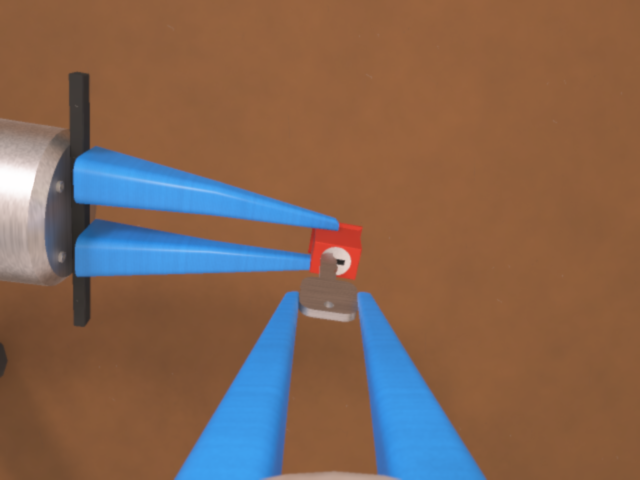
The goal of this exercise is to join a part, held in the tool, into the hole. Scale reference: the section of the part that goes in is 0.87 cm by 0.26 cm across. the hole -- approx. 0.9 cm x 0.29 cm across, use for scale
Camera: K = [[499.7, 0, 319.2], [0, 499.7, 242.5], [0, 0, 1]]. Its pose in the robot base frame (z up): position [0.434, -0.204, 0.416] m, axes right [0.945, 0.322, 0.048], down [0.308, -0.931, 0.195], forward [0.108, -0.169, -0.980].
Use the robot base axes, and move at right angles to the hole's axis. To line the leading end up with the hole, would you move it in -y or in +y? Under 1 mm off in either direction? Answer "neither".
-y
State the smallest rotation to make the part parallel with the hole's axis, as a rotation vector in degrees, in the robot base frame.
[-5, -1, 0]
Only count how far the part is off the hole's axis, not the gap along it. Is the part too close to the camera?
Yes.
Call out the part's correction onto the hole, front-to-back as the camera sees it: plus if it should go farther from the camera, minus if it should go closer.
+3 mm
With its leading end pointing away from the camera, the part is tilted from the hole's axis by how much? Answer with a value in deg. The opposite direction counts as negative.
-5
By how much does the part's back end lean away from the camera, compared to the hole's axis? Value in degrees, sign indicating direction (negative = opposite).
5
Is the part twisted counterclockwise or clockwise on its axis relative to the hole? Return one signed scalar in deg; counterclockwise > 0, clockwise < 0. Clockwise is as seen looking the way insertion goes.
1
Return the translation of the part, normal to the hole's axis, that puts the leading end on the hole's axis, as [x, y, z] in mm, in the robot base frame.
[3.6, -2.3, -0.5]
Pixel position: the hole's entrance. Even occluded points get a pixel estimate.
(335, 261)
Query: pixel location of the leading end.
(329, 255)
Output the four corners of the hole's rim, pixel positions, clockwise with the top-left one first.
(326, 257), (345, 260), (344, 265), (325, 262)
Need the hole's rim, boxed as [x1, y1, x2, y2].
[325, 257, 345, 265]
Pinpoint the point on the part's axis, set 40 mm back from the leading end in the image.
(328, 304)
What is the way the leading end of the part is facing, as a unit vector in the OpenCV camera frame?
[0.03, -0.47, 0.88]
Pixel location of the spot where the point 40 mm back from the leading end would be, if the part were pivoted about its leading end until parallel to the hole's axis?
(329, 296)
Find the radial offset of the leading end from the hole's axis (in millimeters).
4 mm
